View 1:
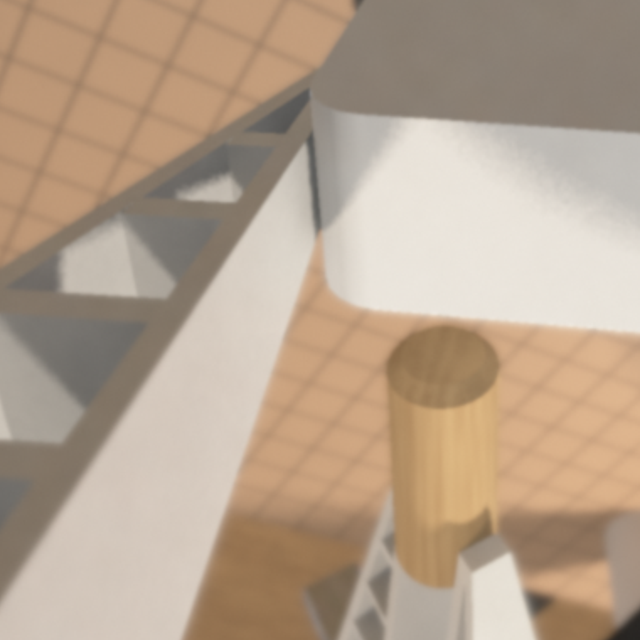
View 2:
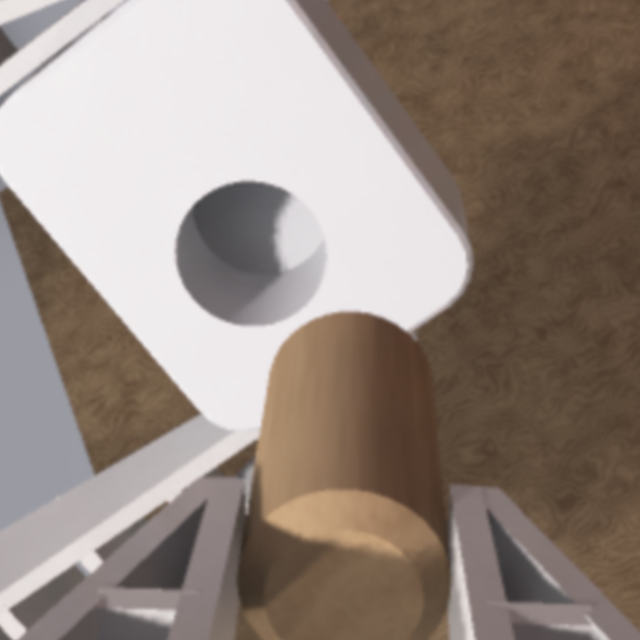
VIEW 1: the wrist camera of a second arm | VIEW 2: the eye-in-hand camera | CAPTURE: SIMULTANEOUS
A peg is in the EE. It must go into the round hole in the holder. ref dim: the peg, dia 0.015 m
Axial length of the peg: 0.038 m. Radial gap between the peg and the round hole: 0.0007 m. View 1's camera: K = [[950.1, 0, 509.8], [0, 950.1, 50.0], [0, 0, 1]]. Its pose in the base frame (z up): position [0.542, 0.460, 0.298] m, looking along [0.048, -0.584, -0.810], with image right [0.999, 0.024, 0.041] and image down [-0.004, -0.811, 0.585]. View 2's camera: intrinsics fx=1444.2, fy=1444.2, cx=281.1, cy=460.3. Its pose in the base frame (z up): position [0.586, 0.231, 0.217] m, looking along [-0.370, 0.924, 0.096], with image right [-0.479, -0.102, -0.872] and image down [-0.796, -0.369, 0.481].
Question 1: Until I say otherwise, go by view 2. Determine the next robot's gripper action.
Shift the peg 11 mm left and 2 mm towards the camera. Then slide it straight in.
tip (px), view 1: [442, 353]
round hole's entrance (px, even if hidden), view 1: [508, 223]
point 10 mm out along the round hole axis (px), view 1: [507, 295]
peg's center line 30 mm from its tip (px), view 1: [445, 513]
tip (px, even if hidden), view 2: [350, 379]
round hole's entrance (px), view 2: [250, 255]
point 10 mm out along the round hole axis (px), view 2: [243, 287]
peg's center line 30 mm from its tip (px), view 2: [345, 542]
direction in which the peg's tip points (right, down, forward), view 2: [0.06, -0.45, 0.89]
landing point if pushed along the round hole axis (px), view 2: [353, 282]
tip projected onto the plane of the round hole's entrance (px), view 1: [439, 182]
